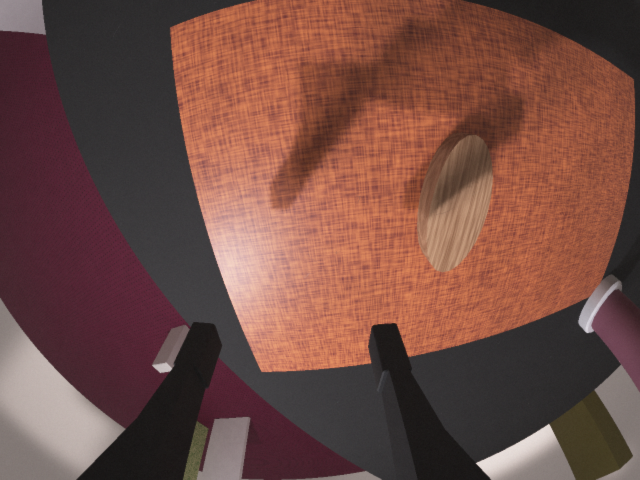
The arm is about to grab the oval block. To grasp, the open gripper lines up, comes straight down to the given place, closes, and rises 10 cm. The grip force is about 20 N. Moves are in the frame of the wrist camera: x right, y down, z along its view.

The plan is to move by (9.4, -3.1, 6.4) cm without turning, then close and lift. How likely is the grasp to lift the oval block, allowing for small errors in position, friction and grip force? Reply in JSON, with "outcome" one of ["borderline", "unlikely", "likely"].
{"outcome": "borderline"}

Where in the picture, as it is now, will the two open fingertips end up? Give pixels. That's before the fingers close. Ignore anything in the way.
(397, 255) and (477, 253)

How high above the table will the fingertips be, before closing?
0.1 cm

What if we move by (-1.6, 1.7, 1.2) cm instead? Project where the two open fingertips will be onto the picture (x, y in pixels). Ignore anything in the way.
(201, 355) and (329, 361)

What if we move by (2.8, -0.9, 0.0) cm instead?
(280, 320) and (431, 313)

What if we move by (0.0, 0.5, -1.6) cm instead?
(205, 361) and (376, 364)

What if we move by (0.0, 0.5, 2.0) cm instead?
(233, 330) and (361, 331)

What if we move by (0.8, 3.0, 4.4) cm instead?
(261, 356) and (366, 355)

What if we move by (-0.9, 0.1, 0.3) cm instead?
(203, 333) and (346, 337)

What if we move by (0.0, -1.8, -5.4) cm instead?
(135, 336) and (419, 345)
